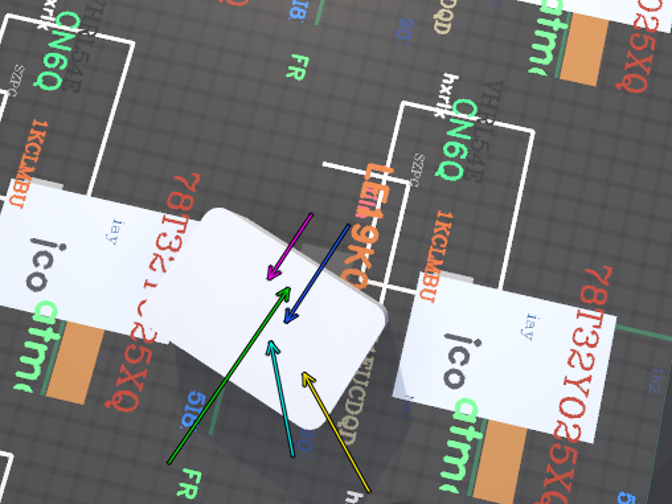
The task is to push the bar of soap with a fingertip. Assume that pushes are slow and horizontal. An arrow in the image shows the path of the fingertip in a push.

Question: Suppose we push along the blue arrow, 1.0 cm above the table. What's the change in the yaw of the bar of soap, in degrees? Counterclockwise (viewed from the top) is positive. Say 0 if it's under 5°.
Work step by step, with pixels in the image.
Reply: The push goes from (348, 225) to (286, 321).
In the image, it goes mostly down.
The center of mass is at (271, 314).
The push's line passes right of the center of mass.
Pushing down, right of the center of mass, turns it clockwise.
Answer: -21
